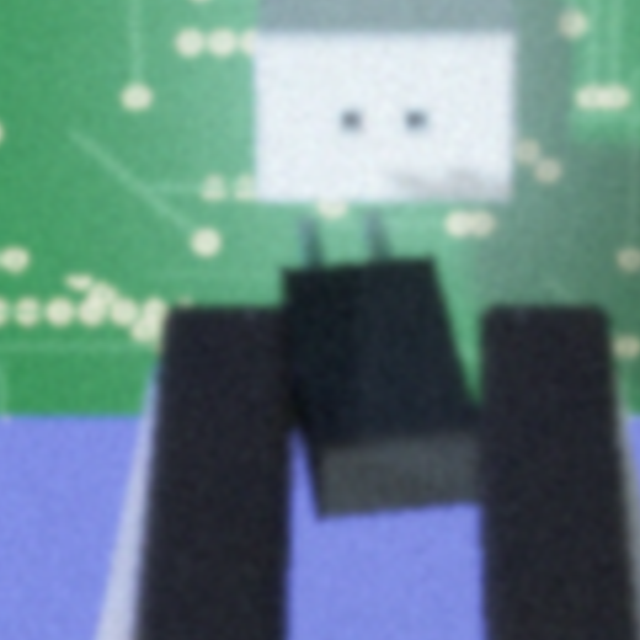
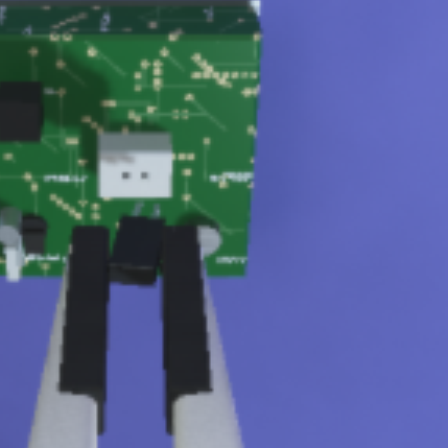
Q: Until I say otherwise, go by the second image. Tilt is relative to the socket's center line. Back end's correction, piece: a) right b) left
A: a
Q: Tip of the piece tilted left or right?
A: Right
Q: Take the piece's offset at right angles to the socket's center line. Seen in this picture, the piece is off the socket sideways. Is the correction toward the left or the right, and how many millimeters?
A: Toward the left, 2.5 mm
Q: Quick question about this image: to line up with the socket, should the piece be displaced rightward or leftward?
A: It should be displaced leftward.
